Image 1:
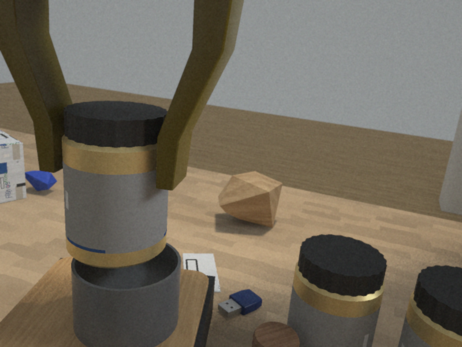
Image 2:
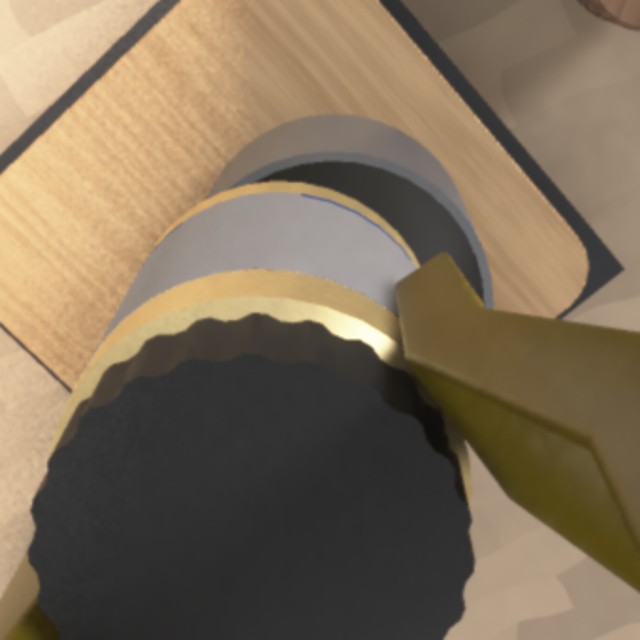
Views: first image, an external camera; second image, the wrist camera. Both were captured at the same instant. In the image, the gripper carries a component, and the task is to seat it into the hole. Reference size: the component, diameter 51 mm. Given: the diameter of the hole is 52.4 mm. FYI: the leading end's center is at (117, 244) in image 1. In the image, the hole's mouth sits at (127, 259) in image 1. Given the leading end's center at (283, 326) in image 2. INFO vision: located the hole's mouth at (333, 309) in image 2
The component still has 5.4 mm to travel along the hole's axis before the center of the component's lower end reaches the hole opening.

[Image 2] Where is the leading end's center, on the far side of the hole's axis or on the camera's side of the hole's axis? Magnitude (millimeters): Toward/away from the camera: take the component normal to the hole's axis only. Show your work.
Image 2: leading end at (283, 326), hole at (333, 309)
Image 1: leading end at (117, 244), hole at (127, 259)
Let g be the gap along the axis, d the offset away from image 2's camera, and s the offset to the right in image 2
s ≈ -8.4 mm
In image 2 it looks 2.9 mm out along the axis: 0.34 g + 0.94 d + 0.06 s = 2.9
In image 1 it looks 8.1 mm out along the axis: 0.86 g - 0.22 d - 0.45 s = 8.1
Solving: g = 5.4 mm, d = 1.7 mm
Answer: far side, 1.7 mm
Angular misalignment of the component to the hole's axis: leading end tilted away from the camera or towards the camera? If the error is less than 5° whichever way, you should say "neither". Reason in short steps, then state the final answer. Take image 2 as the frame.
If it were straight, the component would be seen about 21° from end-on
It's seen about 21° from end-on
Its tail end leans 21 - 21 = 0°
Answer: neither
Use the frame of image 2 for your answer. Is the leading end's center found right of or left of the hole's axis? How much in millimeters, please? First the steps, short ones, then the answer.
Leading end at (283, 326), hole at (333, 309)
Gap along the axis ≈ 5.4 mm
Pushed straight in, it lands at (284, 315)
Its miss has a component of 48.5 px left
Scale that way ≈ 5.75 px/mm
Offset = 48.5 / 5.75 = 8.4 mm
Answer: left, 8.4 mm
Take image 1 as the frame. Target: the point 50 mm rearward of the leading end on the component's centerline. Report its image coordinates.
(117, 154)
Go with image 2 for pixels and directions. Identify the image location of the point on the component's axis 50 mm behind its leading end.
(264, 464)
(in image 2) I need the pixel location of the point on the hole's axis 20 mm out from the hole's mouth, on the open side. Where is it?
(333, 352)
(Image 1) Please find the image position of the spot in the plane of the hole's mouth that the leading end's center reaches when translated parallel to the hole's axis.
(117, 253)
